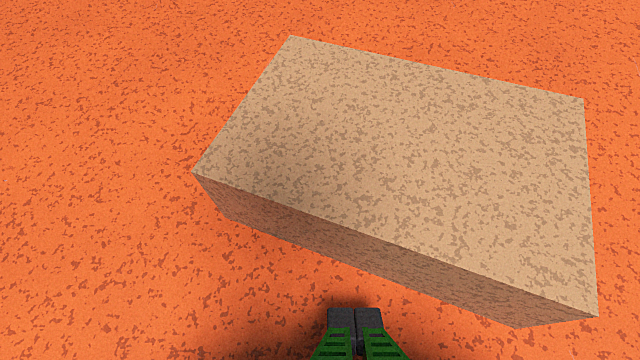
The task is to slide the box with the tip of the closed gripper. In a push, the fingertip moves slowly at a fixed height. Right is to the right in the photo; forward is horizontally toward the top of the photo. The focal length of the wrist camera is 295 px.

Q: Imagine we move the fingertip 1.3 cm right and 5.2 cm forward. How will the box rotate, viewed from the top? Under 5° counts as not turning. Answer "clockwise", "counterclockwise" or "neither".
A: neither

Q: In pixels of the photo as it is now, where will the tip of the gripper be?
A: (372, 202)
